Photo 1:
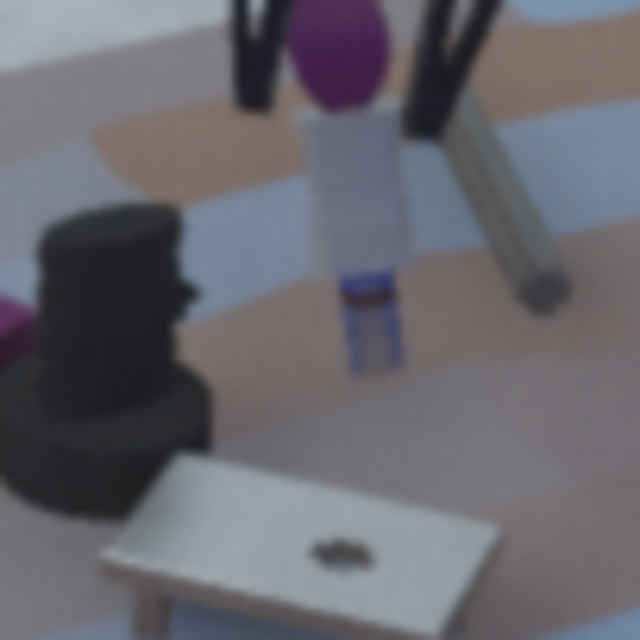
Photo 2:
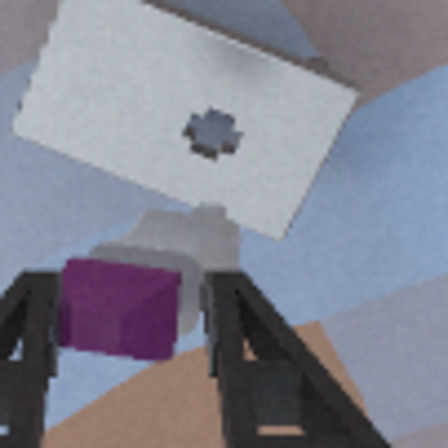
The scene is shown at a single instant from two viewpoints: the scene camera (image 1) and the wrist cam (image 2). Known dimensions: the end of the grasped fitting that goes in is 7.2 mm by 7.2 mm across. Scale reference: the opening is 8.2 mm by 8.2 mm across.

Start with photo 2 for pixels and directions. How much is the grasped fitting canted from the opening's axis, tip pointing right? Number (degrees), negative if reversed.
12
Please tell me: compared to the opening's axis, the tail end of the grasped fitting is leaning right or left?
left
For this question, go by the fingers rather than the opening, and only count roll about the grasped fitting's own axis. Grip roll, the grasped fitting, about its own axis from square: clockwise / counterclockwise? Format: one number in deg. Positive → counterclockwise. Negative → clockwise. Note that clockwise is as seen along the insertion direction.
-4
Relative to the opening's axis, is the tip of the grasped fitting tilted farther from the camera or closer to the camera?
farther
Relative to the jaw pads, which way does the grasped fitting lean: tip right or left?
right
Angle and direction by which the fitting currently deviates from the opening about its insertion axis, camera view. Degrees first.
21° counterclockwise
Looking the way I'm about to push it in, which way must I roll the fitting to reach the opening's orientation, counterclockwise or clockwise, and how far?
Clockwise, 21°.
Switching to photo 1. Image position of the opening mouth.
(343, 554)
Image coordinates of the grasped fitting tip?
(377, 371)
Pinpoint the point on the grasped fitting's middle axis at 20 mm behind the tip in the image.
(359, 216)
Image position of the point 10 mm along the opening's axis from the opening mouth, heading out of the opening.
(348, 487)
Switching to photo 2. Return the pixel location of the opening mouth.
(212, 135)
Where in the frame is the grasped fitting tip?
(212, 228)
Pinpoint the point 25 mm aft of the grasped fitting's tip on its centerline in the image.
(162, 271)
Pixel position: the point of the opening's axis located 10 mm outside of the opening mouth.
(205, 167)
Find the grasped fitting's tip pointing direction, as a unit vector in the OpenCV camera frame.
[0.29, -0.23, 0.93]
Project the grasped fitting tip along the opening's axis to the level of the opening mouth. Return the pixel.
(230, 137)
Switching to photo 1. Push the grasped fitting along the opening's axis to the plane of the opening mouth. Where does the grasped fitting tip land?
(364, 556)
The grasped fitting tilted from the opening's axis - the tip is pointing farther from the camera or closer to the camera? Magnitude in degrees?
17 deg closer
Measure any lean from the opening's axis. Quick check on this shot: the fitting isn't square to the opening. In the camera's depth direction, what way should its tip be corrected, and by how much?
Away from the camera, 17°
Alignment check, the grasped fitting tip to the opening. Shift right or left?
left
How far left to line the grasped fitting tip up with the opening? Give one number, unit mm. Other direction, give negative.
3
